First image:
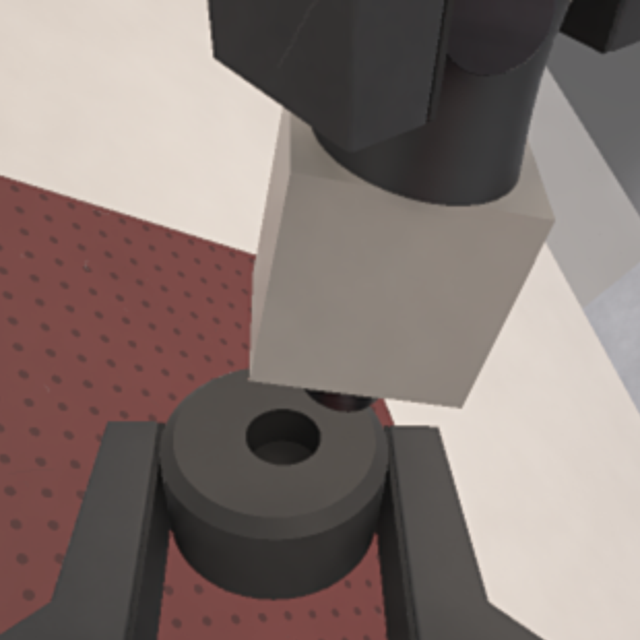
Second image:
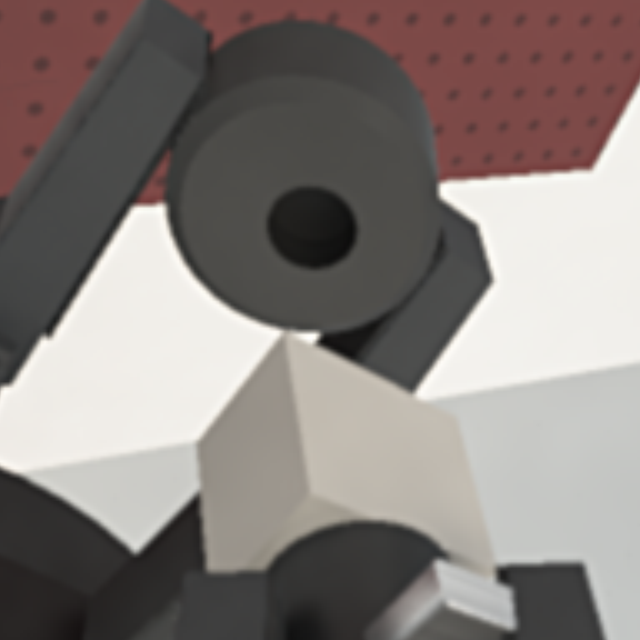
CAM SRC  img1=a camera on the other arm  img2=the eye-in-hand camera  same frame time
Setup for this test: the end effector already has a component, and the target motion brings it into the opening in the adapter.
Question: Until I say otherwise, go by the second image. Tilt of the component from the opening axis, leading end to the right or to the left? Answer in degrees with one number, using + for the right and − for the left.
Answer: -7
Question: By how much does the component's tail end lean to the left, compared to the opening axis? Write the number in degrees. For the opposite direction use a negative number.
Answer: -7
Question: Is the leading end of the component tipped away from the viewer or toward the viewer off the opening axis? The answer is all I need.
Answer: Toward
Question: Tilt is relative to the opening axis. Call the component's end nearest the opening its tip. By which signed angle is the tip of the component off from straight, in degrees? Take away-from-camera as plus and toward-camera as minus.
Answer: -5°
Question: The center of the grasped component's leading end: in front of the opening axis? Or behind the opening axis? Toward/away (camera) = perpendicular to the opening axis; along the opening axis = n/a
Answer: Behind
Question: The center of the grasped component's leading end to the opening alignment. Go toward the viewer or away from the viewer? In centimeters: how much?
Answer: Toward, 0.9 cm
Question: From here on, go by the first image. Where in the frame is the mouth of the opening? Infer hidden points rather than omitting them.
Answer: (283, 436)
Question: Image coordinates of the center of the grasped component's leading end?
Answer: (339, 382)
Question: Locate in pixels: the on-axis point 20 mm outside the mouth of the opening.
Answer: (285, 313)
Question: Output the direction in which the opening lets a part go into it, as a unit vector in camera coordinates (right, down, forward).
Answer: [-0.06, 0.61, 0.79]
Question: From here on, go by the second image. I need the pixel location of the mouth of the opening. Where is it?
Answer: (312, 228)
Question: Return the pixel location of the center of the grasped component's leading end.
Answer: (320, 387)
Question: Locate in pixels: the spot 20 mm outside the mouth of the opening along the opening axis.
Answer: (309, 332)
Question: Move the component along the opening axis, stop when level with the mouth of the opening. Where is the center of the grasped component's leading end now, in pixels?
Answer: (322, 302)
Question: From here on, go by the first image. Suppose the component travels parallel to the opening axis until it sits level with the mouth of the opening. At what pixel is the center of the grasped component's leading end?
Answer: (330, 478)
